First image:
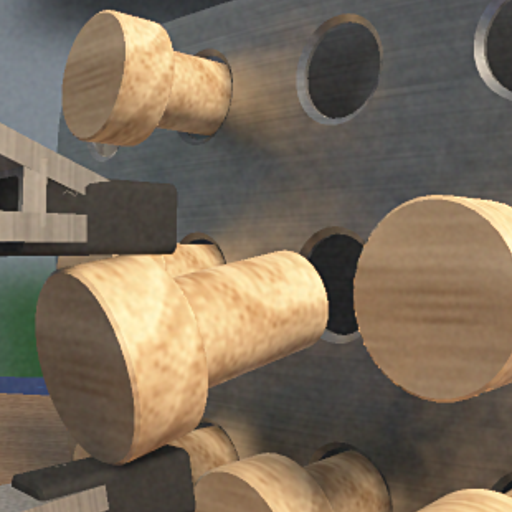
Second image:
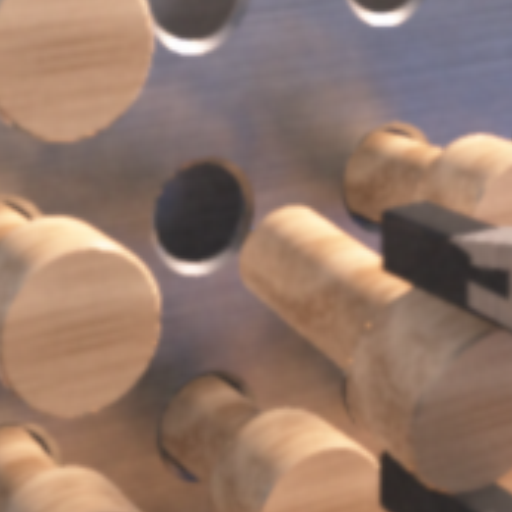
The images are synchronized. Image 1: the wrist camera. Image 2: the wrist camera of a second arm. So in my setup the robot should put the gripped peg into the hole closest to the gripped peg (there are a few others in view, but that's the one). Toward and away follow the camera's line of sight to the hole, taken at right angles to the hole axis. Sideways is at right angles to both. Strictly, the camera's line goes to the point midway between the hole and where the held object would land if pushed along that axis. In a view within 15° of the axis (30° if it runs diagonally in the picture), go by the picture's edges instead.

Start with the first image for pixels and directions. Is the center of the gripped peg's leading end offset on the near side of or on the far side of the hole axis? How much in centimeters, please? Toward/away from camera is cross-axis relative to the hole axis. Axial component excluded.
Near side, 0.35 cm

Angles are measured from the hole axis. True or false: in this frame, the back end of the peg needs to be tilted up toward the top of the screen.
True

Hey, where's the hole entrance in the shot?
(334,285)

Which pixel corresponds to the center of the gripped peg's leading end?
(297,297)

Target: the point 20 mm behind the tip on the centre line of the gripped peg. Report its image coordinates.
(205,328)

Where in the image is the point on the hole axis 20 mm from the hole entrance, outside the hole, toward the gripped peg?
(255,290)

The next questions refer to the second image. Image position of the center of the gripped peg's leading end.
(275,247)

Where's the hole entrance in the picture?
(203,215)

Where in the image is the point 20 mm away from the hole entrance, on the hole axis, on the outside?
(282,256)

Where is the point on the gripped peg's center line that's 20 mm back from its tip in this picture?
(366,316)

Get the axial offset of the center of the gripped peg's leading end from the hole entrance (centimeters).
1.40 cm

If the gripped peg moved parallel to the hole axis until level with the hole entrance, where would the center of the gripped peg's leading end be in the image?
(221,219)

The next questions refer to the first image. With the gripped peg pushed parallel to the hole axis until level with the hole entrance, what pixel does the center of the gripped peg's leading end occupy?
(350,293)

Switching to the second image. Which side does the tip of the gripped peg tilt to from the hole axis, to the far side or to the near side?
Near side

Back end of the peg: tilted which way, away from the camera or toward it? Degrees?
Away from the camera, 4°
